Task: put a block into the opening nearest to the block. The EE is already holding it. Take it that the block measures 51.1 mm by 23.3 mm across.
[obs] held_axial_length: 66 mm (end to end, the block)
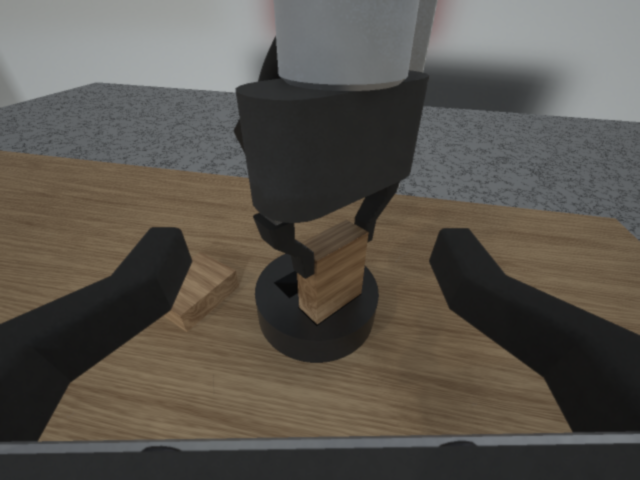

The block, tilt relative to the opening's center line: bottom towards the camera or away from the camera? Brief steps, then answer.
If it were straight, the block would be seen about 40° from end-on
It's seen about 42° from end-on
Its tail end leans 42 - 40 = 2° away from the camera, so its bottom points towards the camera
Answer: Towards
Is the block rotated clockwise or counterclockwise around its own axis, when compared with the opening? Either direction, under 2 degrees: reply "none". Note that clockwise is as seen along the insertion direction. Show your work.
Across its bottom, its midline runs from (308, 315) to (351, 286)
Matched to the opening, that would run from (308, 315) to (351, 286)
So it's rolled about 0°
Answer: none
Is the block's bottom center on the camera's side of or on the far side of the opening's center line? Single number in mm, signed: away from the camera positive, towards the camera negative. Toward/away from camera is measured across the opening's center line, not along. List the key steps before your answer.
Bottom at (331, 299), opening at (330, 300)
Gap along the axis ≈ 0.7 mm
Pushed straight in, it lands at (331, 300)
Its miss has a component of 0.2 px away from the camera
Scale that way ≈ 0.9 px/mm
Offset = 0.2 / 0.9 = 0.2 mm
Answer: 0.2
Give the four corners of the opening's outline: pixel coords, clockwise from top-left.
(297, 307), (342, 278), (361, 294), (316, 326)
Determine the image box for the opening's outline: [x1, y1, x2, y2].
[297, 278, 361, 326]
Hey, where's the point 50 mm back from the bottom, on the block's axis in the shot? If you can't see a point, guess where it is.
(332, 255)
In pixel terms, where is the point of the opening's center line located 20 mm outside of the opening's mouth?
(331, 284)
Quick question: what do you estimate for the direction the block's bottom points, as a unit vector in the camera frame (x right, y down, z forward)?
[0.00, 0.80, 0.59]
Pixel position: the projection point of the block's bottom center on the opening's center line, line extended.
(330, 300)
